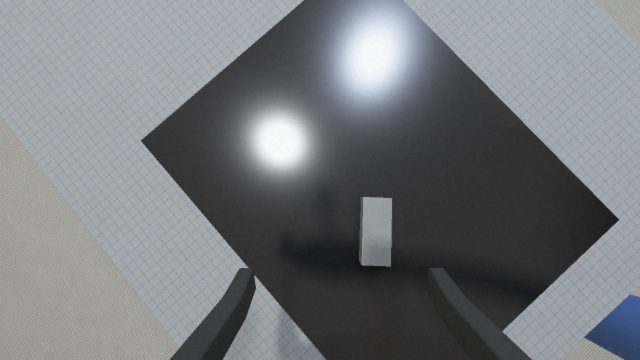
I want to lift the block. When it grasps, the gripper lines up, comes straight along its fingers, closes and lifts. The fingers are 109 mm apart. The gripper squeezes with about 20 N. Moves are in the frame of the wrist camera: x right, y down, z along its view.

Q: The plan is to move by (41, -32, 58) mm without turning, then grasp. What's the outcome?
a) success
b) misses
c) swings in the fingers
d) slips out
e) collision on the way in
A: a

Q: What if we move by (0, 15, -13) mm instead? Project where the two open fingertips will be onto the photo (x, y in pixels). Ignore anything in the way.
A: (248, 313) and (436, 314)

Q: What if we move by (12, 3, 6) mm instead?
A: (275, 280) and (441, 279)

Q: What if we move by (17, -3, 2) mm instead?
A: (282, 272) and (452, 272)

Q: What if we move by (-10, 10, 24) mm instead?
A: (250, 278) and (398, 278)

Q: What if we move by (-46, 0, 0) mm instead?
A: (183, 279) and (354, 279)

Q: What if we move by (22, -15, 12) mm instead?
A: (291, 250) and (451, 250)

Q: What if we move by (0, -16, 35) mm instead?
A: (267, 240) and (406, 240)

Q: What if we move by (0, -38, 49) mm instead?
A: (270, 209) and (400, 208)
